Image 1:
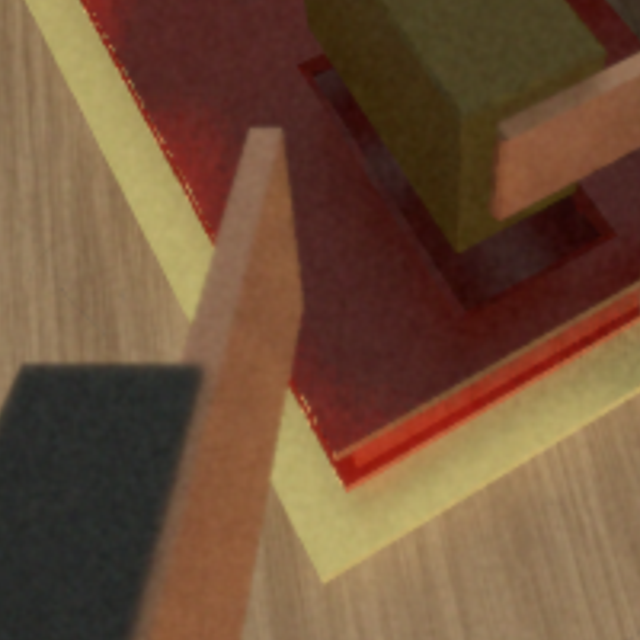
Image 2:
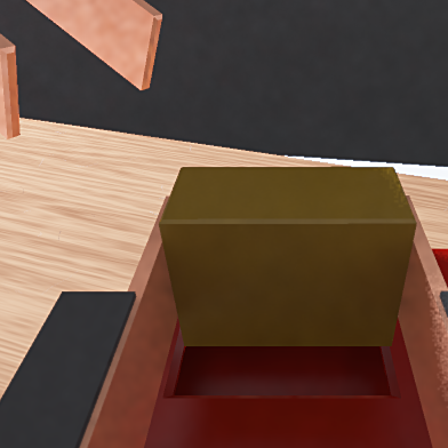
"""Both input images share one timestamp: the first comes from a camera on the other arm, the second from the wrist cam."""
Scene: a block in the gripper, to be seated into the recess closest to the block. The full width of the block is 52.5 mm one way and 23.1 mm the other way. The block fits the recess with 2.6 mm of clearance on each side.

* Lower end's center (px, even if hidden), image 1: (436, 108)
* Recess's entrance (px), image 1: (450, 146)
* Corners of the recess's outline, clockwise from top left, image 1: (310, 68), (437, 9), (602, 231), (465, 307)
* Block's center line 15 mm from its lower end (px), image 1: (436, 57)
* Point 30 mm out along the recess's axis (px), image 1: (451, 48)
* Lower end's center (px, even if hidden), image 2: (287, 313)
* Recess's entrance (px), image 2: (282, 347)
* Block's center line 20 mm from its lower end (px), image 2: (287, 258)
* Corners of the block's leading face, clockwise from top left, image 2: (201, 285), (374, 285), (387, 345), (188, 345)
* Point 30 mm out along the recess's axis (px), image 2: (281, 269)
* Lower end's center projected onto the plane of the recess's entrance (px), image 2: (287, 342)
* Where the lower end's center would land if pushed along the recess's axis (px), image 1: (437, 144)
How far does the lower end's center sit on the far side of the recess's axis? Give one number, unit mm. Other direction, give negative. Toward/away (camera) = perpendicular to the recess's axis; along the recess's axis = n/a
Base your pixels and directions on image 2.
1.9
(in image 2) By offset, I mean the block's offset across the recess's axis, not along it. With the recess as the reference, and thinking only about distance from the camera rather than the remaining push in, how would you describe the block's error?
Further from the camera than the target
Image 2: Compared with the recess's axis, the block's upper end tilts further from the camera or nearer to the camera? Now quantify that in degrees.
0.3 degrees nearer
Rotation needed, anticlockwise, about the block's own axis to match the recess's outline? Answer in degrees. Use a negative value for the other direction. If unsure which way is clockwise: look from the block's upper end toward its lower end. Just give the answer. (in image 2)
0.0
